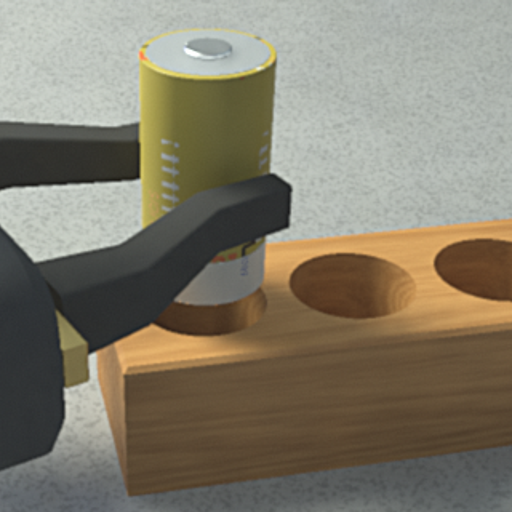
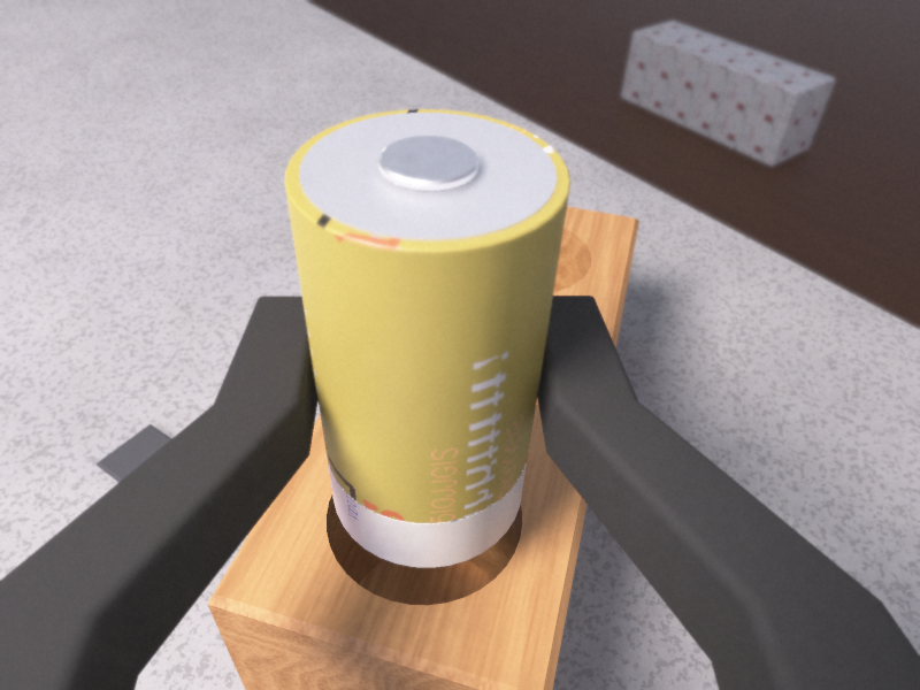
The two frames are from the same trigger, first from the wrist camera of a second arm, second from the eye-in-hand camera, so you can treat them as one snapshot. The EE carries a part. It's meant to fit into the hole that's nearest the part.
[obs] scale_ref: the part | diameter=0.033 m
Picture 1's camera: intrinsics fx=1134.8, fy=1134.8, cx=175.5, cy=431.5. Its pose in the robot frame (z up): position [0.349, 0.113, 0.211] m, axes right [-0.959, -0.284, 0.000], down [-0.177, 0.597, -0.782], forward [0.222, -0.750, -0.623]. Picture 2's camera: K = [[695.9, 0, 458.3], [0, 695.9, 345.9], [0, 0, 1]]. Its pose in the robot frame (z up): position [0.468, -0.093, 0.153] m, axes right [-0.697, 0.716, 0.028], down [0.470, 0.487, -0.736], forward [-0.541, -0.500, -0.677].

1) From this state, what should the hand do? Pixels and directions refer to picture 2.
It's lined up and straight, so slide it straight in.
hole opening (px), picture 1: (202, 300)
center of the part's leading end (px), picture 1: (203, 273)
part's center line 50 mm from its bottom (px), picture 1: (207, 96)
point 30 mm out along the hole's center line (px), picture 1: (203, 202)
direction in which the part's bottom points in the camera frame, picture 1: [0.00, 0.78, 0.63]
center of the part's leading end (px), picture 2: (428, 483)
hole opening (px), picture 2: (424, 512)
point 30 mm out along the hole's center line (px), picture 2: (424, 401)
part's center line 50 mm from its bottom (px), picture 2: (428, 246)
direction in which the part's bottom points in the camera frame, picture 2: [-0.03, 0.74, 0.68]
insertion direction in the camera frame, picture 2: [-0.03, 0.74, 0.68]
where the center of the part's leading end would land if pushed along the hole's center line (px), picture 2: (428, 512)
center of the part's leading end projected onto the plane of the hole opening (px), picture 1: (203, 301)
